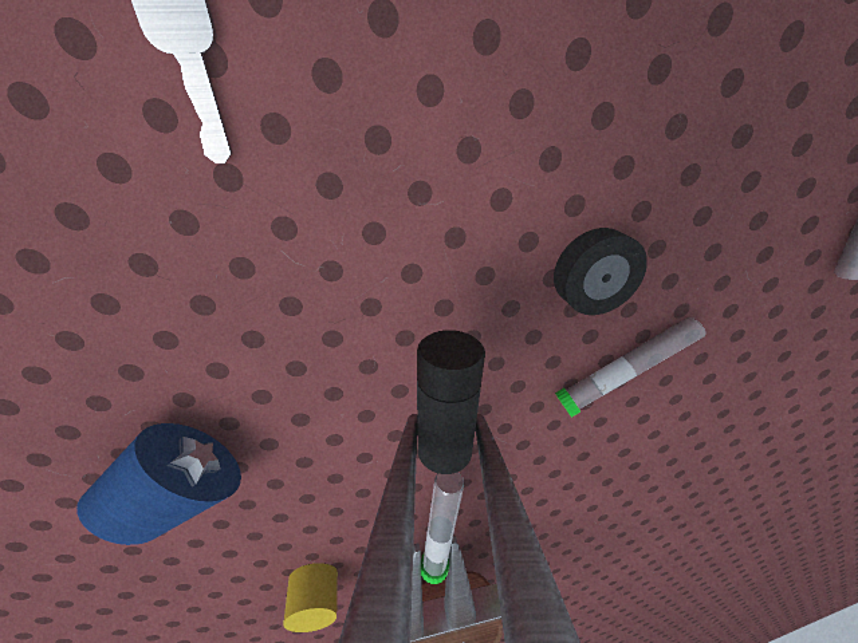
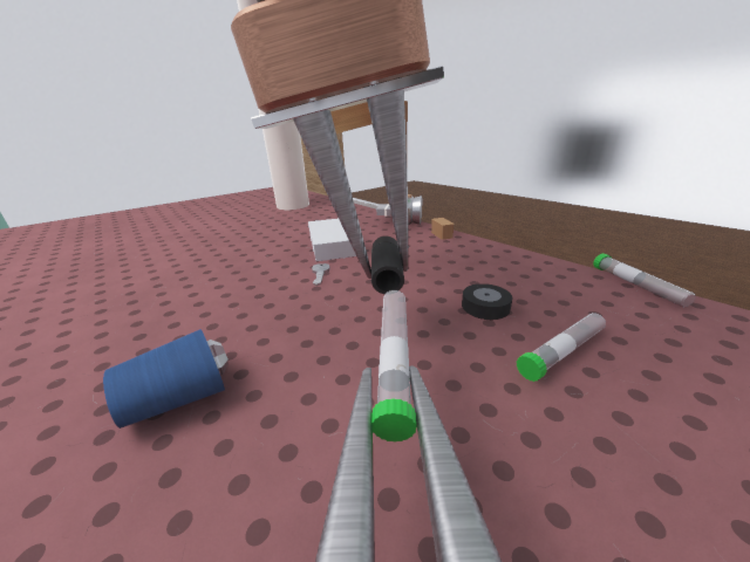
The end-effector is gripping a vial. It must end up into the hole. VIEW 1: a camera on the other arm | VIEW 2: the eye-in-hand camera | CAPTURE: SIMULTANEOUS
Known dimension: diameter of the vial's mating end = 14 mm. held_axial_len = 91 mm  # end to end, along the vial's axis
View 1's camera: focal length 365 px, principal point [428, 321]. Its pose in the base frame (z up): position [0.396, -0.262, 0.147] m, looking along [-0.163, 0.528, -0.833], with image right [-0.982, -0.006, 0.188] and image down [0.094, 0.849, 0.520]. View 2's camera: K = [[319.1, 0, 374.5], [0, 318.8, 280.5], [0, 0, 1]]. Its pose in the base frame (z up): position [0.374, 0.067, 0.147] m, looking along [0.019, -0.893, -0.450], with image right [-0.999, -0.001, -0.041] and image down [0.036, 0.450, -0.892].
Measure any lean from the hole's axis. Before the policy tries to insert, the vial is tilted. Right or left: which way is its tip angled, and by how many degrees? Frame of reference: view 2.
Right, 3 degrees
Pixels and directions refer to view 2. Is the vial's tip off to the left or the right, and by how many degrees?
The right, 3°
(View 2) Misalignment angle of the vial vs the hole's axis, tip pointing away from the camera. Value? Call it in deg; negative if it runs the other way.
0
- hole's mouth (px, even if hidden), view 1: [444, 450]
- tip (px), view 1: [449, 480]
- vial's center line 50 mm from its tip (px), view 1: [440, 533]
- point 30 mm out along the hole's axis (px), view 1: [442, 489]
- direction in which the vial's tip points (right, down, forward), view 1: [0.07, -0.82, -0.56]
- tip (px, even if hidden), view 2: [394, 298]
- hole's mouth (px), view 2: [387, 280]
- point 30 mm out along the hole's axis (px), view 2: [389, 304]
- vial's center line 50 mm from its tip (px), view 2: [394, 353]
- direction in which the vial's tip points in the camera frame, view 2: [0.06, -0.50, 0.87]
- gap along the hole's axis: 23.6 mm
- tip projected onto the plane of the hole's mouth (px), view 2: [392, 280]
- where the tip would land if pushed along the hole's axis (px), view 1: [452, 449]
